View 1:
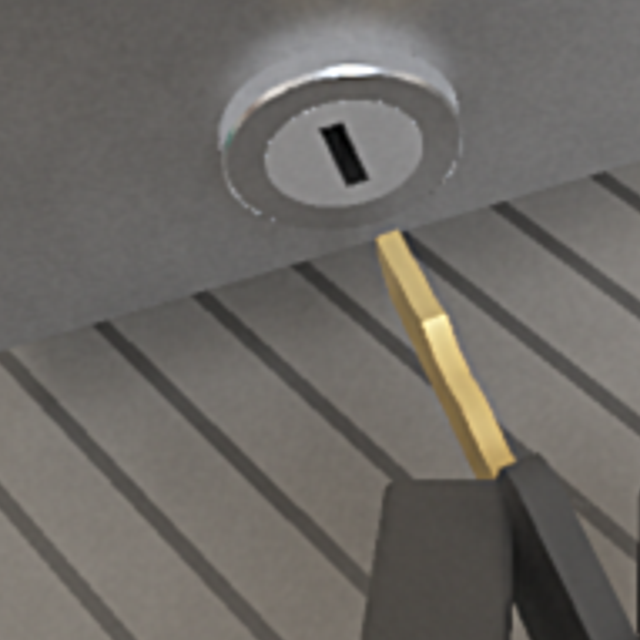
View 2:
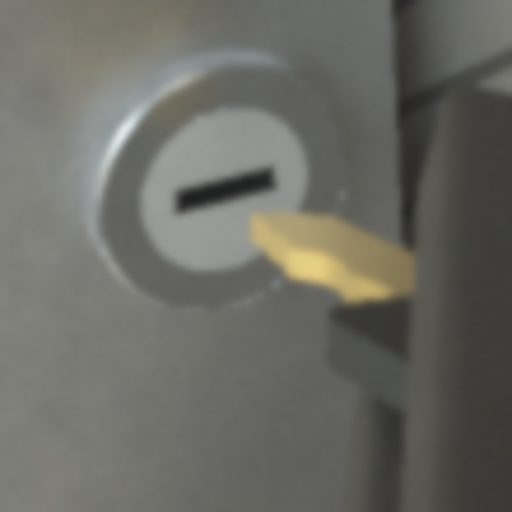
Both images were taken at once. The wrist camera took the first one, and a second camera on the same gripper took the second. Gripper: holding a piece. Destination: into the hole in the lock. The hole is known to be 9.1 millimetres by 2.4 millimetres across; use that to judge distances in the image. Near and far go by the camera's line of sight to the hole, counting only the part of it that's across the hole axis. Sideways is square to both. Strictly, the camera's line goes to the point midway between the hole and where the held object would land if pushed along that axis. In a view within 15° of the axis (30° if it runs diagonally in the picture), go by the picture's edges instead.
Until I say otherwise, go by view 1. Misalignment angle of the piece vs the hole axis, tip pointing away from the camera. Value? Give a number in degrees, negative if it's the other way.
-4

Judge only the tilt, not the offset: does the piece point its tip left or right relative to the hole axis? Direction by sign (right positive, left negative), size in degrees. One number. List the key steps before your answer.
Tip at (387, 242)
30 mm back along its center line: (525, 526)
If it were straight, that would be at (442, 540)
The difference has a component of 84.5 px right
At about 12.76 px/mm, that's 84.5 / 12.76 = 6.6 mm
Its rear end leans asin(6.6 / 30) = 13° that way, so its tip points left
Answer: -13

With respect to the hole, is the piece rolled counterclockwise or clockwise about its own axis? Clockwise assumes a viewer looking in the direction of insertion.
clockwise
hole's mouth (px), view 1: (344, 154)
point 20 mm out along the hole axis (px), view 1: (374, 326)
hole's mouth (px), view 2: (225, 189)
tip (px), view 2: (266, 226)
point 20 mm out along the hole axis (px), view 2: (315, 298)
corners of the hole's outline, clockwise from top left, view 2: (173, 190), (274, 164), (276, 189), (175, 215)
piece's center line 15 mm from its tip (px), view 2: (354, 270)
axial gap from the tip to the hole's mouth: 12.2 mm
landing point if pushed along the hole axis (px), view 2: (214, 164)
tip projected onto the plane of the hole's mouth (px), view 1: (368, 141)

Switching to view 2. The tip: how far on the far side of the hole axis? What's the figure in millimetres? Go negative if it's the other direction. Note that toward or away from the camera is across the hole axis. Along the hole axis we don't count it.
-2.6

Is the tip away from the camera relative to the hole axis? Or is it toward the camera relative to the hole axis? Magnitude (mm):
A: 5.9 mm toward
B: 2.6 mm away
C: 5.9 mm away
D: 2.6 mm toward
D
